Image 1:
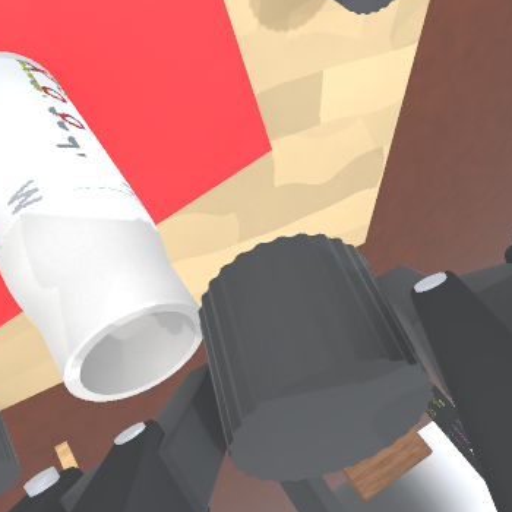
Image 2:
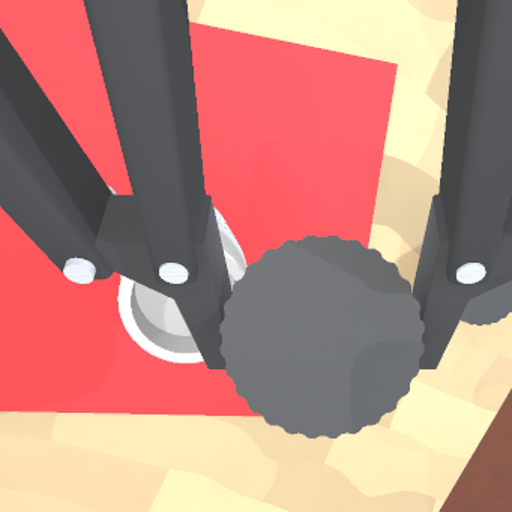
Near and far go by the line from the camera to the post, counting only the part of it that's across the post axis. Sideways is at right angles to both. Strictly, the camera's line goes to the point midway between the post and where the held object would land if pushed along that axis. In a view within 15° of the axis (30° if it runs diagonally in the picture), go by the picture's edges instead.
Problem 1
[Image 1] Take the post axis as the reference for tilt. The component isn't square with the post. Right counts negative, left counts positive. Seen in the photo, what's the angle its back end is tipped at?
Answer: 15°
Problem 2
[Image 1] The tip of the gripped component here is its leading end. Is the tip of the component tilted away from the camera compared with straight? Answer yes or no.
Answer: yes
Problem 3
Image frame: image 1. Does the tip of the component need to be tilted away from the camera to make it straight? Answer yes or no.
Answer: no
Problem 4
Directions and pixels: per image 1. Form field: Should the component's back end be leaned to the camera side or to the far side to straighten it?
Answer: The back end should be leaned 11° to the far side.
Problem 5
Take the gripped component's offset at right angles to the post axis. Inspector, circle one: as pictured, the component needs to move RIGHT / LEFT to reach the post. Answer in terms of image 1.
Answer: Left
